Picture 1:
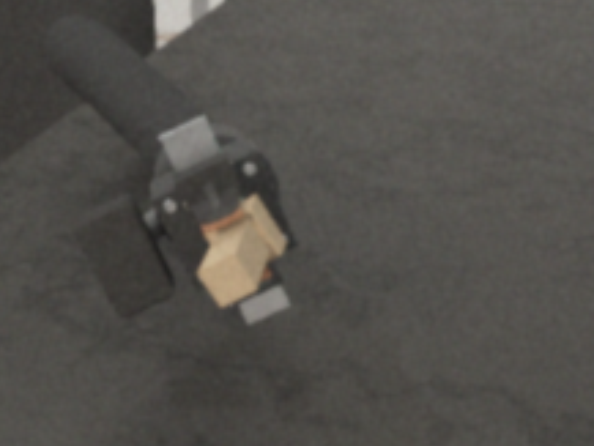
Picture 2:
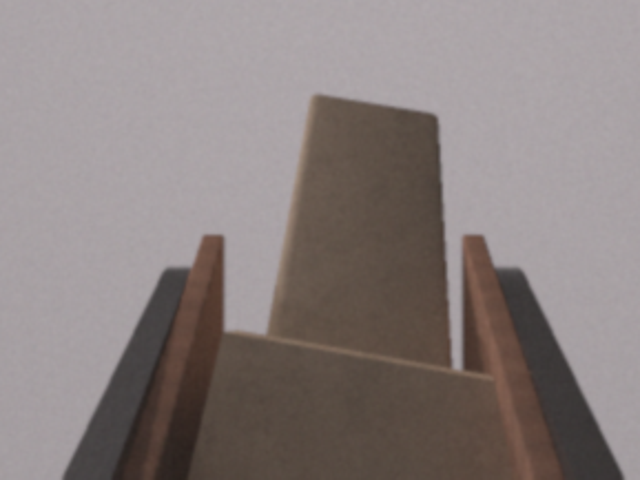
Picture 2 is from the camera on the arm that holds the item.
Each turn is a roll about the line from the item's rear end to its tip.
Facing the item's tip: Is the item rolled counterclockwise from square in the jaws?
yes

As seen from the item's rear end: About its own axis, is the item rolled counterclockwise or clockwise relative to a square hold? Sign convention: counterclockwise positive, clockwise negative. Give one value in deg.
-7

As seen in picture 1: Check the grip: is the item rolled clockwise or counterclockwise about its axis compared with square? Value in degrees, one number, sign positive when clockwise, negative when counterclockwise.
-7

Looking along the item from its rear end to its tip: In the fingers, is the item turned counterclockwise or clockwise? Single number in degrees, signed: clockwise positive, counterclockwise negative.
7
